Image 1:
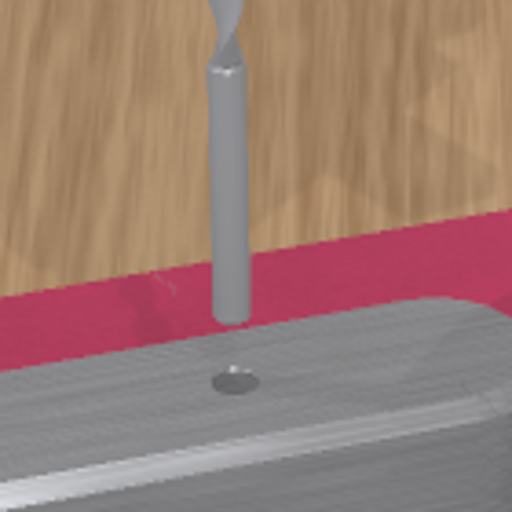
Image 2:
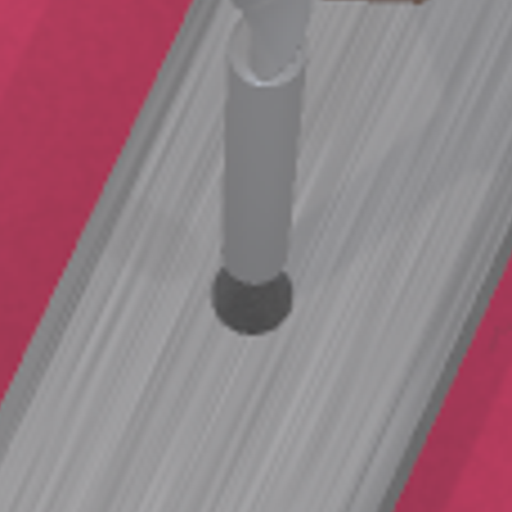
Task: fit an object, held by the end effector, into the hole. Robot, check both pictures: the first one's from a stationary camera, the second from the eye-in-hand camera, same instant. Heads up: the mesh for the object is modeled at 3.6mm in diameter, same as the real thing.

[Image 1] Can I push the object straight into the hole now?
Yes. It's lined up and straight, so guide it straight in.
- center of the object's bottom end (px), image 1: [231, 317]
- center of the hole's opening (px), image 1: [235, 381]
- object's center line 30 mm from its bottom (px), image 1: [225, 36]
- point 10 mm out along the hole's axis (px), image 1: [233, 291]
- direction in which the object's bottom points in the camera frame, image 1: [-0.03, 0.77, 0.64]
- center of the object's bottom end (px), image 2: [254, 253]
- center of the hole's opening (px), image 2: [252, 294]
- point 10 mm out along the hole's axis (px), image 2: [255, 230]
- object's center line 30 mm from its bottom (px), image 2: [269, 20]
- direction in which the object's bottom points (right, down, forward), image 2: [0.01, 0.08, 1.00]
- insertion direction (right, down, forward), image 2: [0.02, 0.09, 1.00]
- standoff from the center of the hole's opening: 7 mm
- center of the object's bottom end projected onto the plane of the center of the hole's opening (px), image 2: [252, 299]
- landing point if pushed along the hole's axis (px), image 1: [232, 382]
